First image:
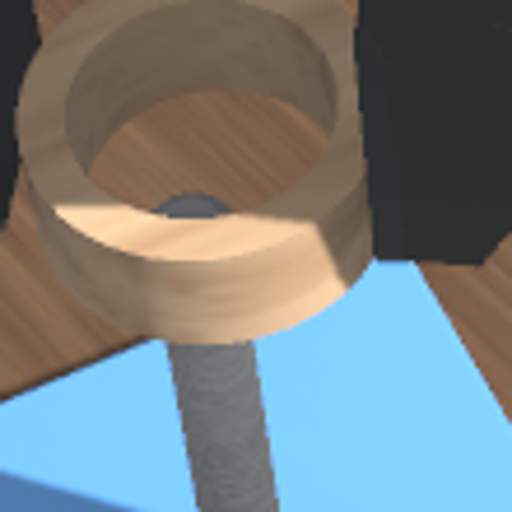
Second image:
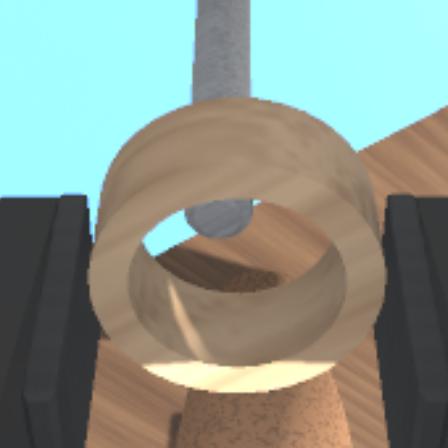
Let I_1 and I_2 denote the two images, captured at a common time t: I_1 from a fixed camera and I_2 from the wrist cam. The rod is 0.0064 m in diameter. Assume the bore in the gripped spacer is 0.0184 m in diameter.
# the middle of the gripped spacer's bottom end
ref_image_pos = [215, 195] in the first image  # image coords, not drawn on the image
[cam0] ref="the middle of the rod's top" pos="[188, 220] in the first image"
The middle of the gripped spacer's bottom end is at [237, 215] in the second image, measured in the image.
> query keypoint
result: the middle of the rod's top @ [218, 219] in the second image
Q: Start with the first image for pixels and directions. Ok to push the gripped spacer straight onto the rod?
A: Yes. It's lined up and straight, so guide it straight on.
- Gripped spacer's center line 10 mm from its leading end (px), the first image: [201, 108]
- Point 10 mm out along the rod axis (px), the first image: [174, 133]
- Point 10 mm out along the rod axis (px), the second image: [216, 289]
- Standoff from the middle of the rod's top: 1.2 mm
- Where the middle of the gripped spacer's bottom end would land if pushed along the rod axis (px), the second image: [237, 207]
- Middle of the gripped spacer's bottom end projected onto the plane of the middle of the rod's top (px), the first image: [216, 206]

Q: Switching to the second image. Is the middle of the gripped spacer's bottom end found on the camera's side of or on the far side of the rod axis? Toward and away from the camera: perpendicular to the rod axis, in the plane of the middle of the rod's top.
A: Camera's side

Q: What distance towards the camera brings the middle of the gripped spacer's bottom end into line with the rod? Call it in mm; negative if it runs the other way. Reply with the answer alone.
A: -1.4
